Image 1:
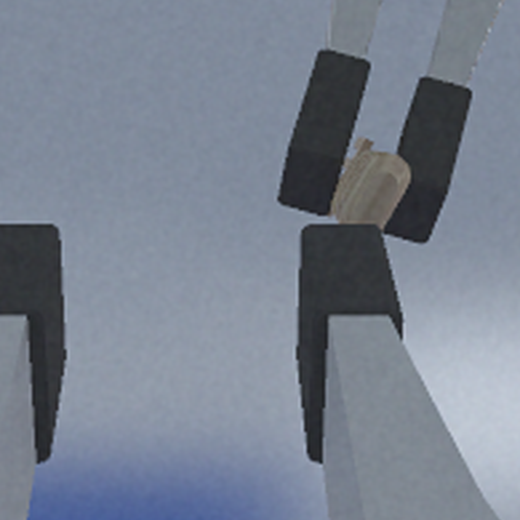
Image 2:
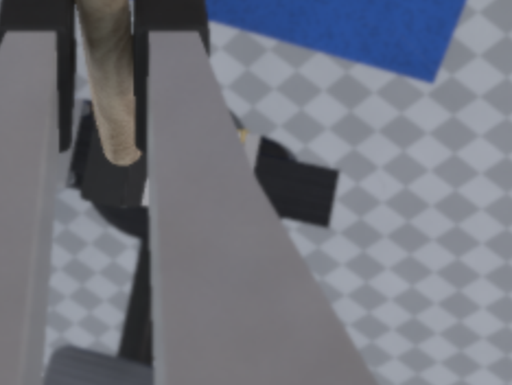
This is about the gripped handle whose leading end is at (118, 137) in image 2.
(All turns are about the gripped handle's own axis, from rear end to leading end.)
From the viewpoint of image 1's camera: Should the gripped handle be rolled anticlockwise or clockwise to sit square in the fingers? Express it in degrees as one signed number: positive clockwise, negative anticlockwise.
-14
